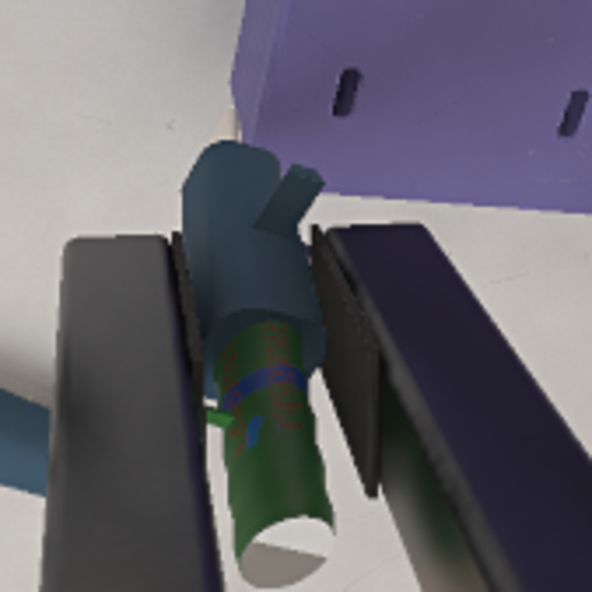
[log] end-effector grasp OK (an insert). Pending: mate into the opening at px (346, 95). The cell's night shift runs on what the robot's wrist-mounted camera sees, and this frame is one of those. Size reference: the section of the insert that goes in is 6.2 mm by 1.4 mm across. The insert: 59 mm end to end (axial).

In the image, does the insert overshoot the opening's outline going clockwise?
Yes.
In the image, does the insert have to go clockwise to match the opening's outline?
No.
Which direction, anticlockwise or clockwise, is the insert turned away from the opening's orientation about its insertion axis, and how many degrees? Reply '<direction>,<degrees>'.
clockwise,15.1
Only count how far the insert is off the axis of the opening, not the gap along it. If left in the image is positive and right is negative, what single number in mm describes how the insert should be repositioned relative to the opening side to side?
-15.1 mm
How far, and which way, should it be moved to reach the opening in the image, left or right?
15.1 mm right
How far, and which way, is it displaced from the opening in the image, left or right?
15.1 mm left
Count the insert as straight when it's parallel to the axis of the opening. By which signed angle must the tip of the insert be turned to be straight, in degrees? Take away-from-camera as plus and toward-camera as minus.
+3.5°
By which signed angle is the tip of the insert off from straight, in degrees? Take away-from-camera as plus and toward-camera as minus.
-3.5°
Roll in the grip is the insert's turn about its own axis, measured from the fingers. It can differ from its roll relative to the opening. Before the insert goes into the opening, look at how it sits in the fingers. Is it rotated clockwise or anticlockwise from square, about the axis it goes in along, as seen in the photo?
It's rotated clockwise from square.
